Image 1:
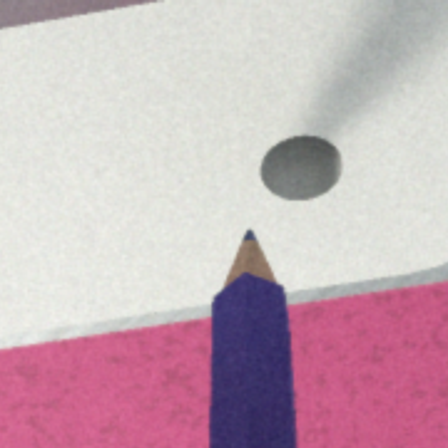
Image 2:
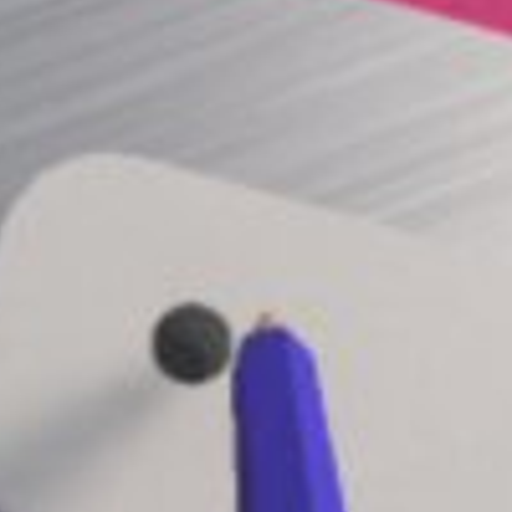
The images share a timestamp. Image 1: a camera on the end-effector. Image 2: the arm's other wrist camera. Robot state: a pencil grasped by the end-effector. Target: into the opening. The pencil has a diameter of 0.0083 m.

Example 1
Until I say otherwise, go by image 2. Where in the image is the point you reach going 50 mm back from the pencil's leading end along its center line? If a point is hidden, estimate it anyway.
(284, 465)
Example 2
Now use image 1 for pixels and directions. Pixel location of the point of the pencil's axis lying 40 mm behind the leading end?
(253, 410)
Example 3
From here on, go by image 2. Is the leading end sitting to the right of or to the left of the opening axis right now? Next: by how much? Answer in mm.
Right, 7 mm
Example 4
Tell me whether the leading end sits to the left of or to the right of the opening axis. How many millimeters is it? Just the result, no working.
Right, 7 mm
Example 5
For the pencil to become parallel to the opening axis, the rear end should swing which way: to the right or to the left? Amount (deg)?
Right, 6°
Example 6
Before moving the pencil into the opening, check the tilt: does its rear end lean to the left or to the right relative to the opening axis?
Left
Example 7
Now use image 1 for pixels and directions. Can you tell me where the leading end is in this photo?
(249, 232)
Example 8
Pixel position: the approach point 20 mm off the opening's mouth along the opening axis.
(316, 310)
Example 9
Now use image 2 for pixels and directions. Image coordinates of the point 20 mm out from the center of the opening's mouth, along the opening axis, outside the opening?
(213, 319)
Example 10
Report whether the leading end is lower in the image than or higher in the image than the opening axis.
Higher
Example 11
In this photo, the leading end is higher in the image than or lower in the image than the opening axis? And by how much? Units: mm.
Higher, 3 mm
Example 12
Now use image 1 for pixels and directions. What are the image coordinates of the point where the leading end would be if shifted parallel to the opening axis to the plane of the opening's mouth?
(247, 209)
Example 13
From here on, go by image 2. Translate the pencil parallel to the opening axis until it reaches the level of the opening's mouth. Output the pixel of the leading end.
(261, 319)
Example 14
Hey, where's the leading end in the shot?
(265, 315)
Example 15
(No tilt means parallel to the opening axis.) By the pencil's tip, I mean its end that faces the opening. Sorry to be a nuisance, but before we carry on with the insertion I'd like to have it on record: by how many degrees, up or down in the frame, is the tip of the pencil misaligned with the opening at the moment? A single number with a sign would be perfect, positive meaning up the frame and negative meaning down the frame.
+22°
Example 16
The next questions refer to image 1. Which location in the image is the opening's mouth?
(301, 168)
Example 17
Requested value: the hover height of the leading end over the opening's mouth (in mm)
3 mm
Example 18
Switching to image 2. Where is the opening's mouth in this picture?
(192, 344)
